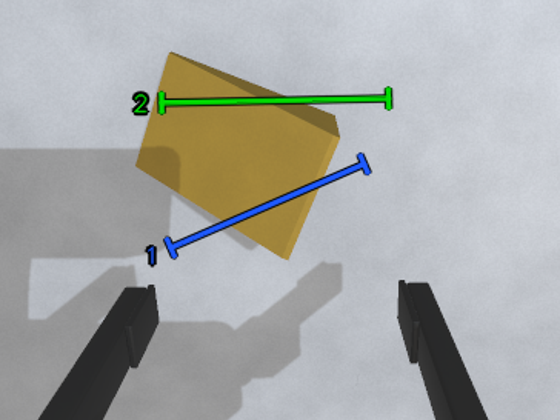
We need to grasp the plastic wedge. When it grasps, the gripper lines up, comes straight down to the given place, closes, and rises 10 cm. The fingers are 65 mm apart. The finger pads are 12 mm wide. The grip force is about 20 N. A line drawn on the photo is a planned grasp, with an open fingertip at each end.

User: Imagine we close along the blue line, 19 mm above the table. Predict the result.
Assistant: It slips out of the fingers as they lift.
